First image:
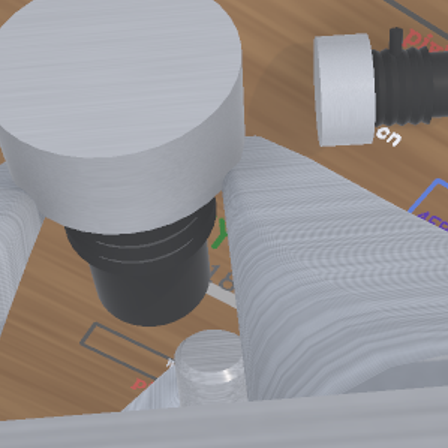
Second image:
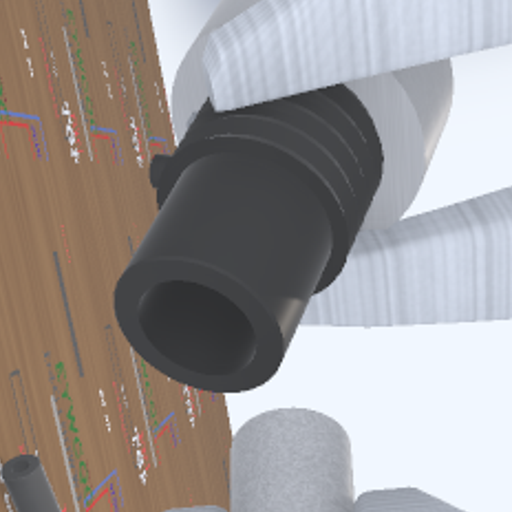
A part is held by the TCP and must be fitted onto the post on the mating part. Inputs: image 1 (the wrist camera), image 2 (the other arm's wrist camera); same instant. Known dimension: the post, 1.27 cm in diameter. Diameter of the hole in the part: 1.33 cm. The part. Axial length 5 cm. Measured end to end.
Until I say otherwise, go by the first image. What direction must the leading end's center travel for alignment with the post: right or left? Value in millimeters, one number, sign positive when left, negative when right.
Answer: -8.3
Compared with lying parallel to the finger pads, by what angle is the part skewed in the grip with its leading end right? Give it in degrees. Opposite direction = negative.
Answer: 0.2
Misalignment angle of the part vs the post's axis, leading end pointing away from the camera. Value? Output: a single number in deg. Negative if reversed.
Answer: 18.8
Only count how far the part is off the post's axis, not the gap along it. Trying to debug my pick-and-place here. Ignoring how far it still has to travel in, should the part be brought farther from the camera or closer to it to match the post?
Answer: Closer
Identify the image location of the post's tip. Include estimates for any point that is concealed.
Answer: [212, 350]
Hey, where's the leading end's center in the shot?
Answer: [152, 276]
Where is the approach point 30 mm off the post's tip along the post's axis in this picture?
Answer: [197, 196]
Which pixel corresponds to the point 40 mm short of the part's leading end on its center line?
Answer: [120, 111]
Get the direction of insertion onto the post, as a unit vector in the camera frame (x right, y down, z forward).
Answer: [0.09, 0.85, 0.52]
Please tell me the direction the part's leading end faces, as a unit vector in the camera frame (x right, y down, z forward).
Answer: [0.08, 0.64, 0.77]
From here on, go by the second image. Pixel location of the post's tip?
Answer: [290, 441]
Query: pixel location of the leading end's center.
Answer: [197, 329]
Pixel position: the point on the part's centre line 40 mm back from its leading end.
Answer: [308, 115]
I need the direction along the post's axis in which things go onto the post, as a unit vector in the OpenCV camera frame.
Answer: [0.05, 0.76, -0.65]
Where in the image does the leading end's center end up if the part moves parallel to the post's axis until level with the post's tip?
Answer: [194, 390]
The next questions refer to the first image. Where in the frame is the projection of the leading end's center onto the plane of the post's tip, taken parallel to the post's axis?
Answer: [158, 319]
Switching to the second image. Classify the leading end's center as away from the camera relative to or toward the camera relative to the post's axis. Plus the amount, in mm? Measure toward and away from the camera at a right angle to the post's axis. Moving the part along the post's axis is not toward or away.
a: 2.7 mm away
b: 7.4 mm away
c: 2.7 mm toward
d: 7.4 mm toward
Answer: d
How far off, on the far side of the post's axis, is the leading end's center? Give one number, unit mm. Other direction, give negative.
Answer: -7.4
